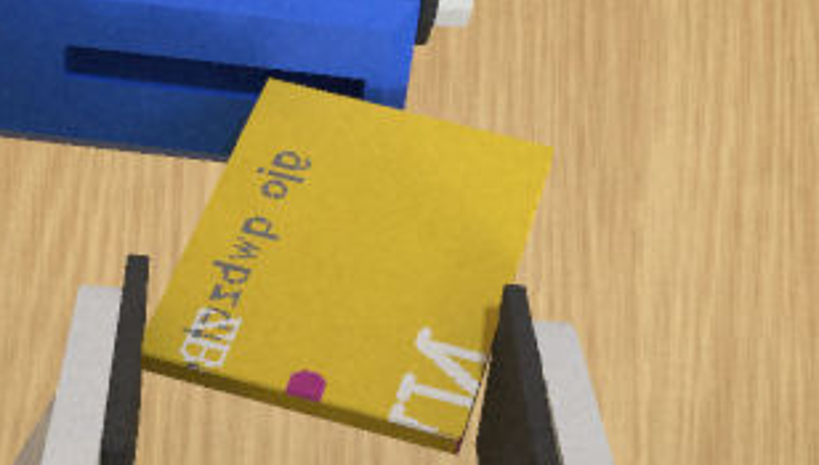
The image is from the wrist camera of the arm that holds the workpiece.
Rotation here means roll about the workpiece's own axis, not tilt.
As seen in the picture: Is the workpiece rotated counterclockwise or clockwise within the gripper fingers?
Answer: counterclockwise
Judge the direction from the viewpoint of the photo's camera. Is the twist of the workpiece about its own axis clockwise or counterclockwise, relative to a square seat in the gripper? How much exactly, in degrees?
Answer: 2° counterclockwise
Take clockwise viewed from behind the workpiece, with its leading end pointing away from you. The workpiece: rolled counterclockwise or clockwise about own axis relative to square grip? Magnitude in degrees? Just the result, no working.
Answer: 2° counterclockwise
